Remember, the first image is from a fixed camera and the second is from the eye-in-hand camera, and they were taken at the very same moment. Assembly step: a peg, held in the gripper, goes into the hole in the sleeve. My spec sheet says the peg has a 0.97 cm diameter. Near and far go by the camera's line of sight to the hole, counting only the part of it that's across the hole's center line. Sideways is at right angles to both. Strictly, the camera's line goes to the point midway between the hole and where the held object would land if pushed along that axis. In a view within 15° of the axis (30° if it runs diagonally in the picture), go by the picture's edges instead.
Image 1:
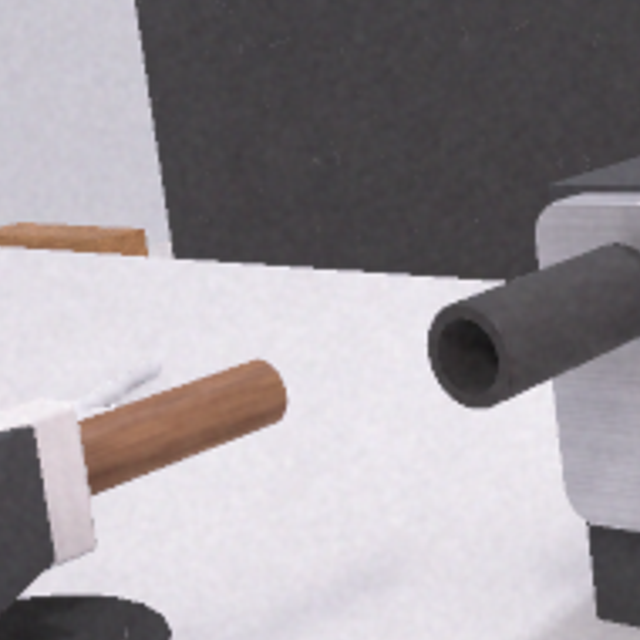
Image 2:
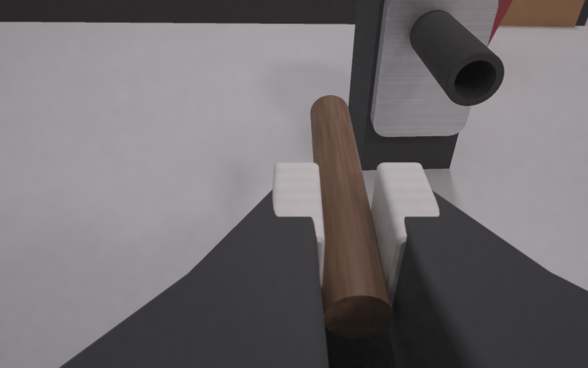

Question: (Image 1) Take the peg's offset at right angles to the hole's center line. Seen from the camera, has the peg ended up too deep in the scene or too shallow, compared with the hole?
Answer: Too deep
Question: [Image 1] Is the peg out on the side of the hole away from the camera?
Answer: Yes
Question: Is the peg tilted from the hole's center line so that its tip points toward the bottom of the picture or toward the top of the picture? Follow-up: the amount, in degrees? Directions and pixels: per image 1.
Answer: down, 1°
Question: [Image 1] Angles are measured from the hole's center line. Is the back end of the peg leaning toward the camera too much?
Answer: No
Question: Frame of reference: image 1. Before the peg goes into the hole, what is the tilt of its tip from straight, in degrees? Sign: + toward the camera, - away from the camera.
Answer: +2°
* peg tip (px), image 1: (264, 391)
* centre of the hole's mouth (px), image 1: (467, 357)
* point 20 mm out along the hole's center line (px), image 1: (362, 401)
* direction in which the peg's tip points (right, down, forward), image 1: [0.61, -0.19, 0.77]
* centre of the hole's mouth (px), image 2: (475, 80)
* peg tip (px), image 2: (329, 112)
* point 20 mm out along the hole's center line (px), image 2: (510, 119)
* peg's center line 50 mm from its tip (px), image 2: (350, 260)
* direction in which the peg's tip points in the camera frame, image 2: [0.00, -0.60, 0.80]
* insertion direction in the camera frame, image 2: [-0.04, -0.60, 0.80]
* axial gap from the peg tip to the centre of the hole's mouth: 2.8 mm
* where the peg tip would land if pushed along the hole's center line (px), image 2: (328, 107)
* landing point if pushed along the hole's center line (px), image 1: (278, 386)
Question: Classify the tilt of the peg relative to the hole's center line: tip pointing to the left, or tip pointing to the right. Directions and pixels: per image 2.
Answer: right
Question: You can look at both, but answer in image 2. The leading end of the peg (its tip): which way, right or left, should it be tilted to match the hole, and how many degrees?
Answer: Left, 2°
